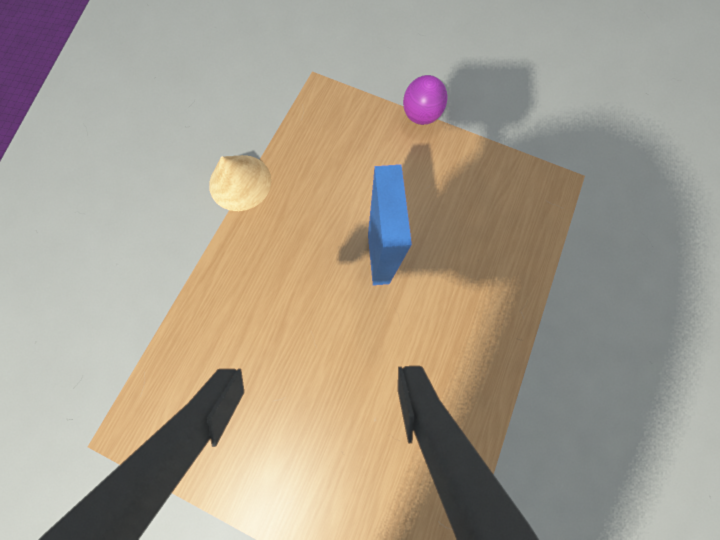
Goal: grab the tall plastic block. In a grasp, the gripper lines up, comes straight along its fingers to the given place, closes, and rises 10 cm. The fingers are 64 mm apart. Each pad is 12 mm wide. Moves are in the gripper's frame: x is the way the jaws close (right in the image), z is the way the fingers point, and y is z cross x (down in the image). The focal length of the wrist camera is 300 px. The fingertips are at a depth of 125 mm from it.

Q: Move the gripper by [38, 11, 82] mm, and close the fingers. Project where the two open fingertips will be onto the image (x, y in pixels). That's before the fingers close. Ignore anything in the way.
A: [343, 317] and [436, 316]

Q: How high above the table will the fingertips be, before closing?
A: 49 mm

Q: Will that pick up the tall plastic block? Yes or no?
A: No
